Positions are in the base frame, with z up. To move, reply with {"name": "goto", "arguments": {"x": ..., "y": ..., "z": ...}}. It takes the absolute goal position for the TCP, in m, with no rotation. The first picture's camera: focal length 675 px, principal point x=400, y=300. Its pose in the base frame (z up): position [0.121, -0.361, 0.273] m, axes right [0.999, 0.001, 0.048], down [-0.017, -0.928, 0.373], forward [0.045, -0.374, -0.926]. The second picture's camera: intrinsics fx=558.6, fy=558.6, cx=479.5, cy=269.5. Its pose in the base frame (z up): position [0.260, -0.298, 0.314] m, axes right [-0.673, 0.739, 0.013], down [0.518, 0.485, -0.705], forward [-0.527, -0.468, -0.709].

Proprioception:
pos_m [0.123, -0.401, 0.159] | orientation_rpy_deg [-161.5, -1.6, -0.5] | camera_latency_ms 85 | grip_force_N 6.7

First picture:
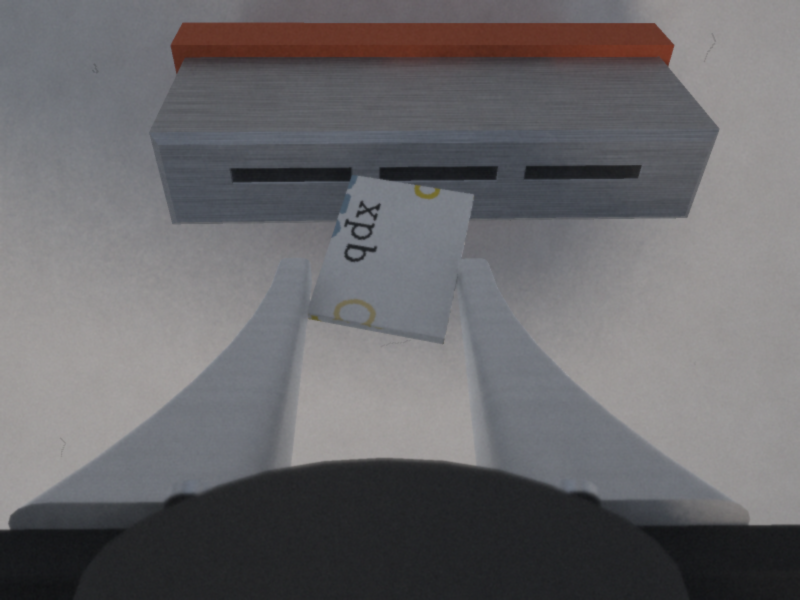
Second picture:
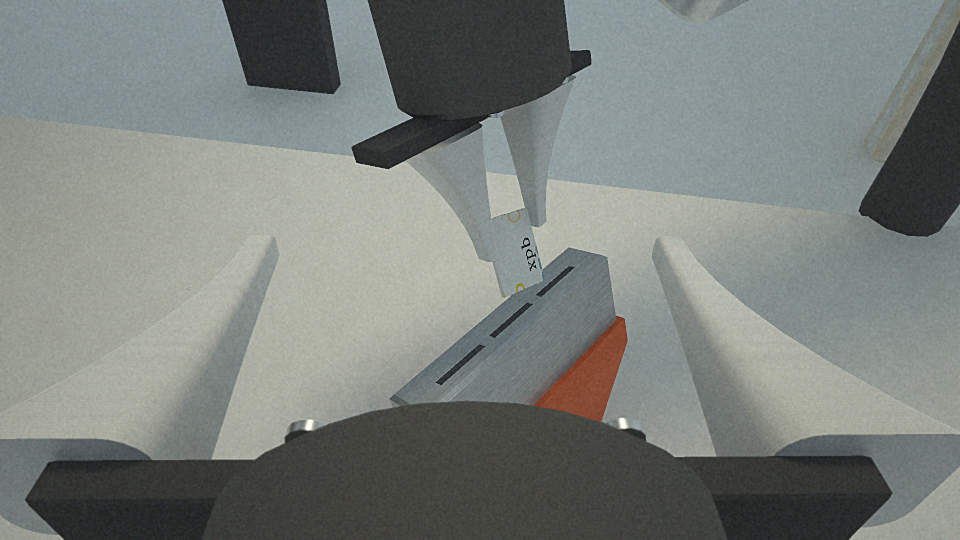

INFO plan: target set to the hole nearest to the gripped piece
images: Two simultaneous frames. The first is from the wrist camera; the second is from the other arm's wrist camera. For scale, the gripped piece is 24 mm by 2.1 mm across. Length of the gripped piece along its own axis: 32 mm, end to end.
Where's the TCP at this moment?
[0.123, -0.401, 0.159]
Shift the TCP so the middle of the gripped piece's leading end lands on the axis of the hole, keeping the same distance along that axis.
{"name": "goto", "arguments": {"x": 0.130, "y": -0.406, "z": 0.157}}
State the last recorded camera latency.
85 ms
